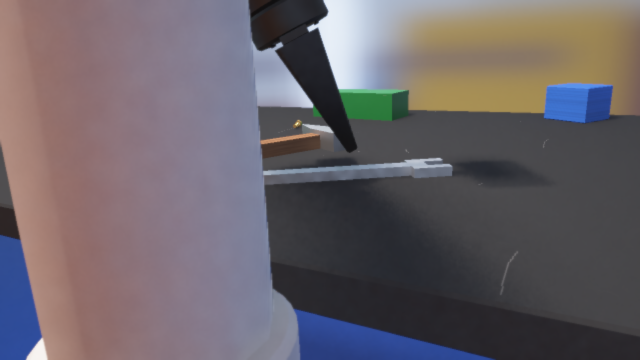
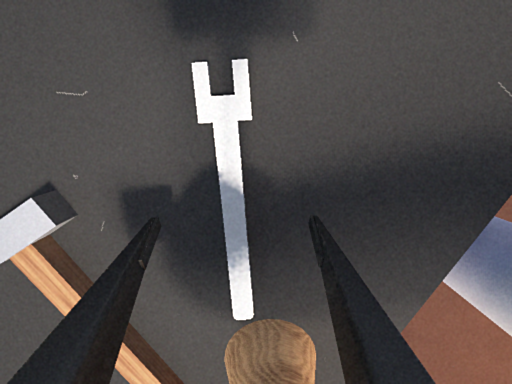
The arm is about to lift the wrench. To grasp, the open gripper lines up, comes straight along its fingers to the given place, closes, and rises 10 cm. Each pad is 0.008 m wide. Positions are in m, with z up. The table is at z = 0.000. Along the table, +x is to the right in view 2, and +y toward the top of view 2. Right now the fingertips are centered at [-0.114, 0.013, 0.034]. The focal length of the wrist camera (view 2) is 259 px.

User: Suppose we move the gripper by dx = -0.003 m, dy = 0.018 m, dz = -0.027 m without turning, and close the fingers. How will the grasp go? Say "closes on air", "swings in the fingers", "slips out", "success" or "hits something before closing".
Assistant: success

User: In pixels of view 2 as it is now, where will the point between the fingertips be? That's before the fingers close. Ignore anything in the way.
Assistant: [232, 180]

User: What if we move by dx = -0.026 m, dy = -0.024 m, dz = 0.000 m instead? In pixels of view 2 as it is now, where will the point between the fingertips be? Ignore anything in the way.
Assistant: [191, 258]

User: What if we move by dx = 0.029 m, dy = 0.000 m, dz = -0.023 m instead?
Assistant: [281, 208]

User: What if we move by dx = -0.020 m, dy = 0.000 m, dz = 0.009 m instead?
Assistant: [196, 226]

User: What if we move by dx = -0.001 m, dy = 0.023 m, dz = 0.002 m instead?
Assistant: [232, 182]

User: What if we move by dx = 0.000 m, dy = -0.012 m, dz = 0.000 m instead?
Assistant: [235, 241]

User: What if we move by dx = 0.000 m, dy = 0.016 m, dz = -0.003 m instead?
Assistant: [234, 191]

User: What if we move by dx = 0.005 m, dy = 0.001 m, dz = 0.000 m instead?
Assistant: [244, 218]
